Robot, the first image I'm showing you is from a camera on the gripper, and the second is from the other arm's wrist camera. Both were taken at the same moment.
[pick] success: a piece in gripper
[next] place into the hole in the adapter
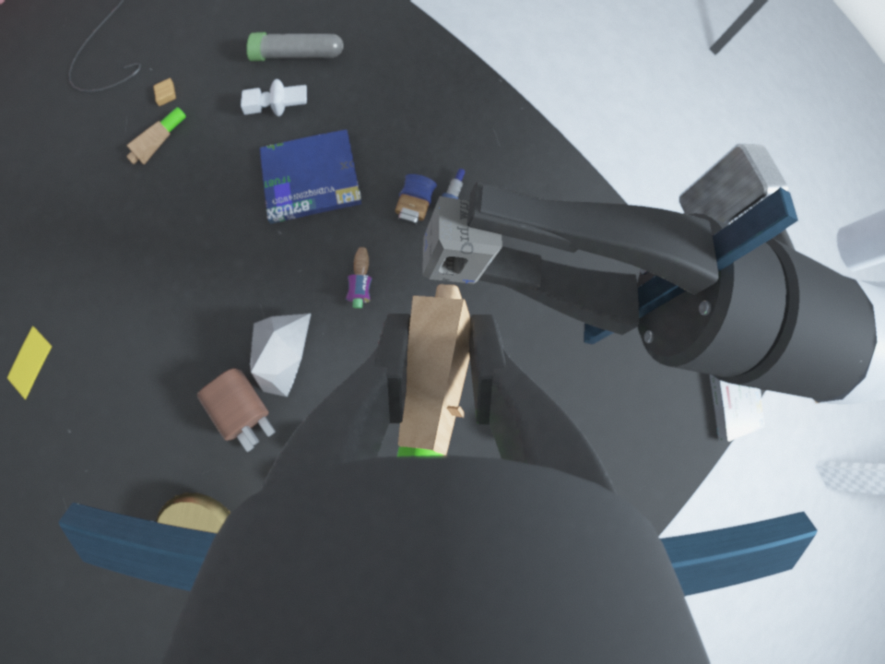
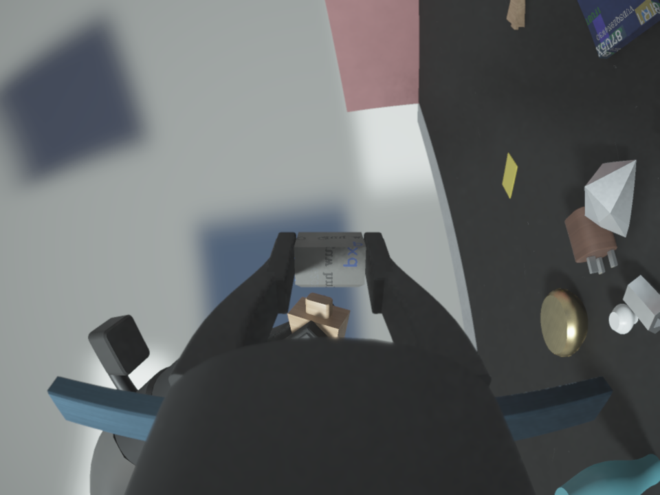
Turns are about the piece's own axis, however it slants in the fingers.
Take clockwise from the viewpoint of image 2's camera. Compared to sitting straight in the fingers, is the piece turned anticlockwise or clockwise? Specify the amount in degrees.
11° clockwise

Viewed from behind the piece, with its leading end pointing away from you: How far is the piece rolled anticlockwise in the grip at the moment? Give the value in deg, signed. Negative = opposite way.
11

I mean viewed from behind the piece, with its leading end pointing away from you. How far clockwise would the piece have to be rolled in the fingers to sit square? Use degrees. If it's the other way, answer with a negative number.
11
